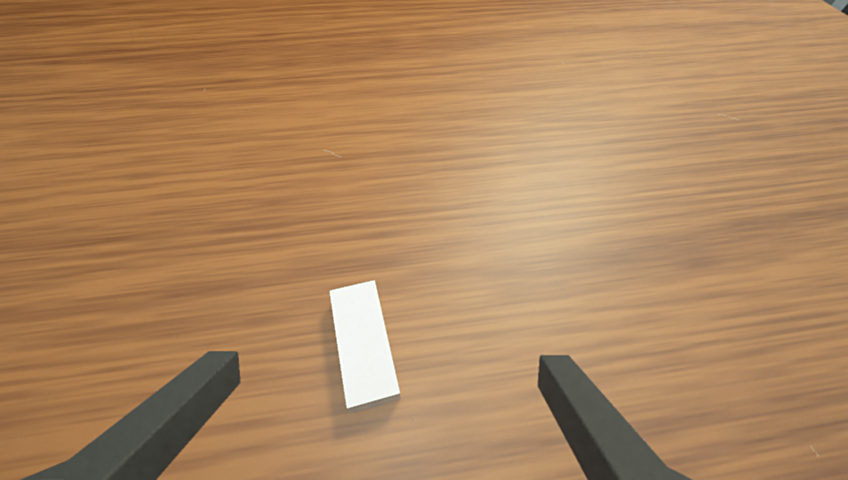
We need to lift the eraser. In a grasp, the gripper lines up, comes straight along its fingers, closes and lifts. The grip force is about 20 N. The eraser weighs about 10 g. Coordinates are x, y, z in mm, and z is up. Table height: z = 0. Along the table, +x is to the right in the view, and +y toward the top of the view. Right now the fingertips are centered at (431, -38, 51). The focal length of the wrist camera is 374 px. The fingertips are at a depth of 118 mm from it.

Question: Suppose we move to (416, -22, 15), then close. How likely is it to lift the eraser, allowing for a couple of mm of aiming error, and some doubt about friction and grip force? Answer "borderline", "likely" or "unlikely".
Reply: borderline

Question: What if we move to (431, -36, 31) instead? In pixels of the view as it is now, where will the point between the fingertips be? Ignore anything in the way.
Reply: (393, 379)

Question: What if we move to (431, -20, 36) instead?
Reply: (394, 333)

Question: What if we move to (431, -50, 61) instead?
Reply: (384, 403)

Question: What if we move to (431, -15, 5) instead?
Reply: (398, 347)

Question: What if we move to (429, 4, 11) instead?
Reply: (395, 302)
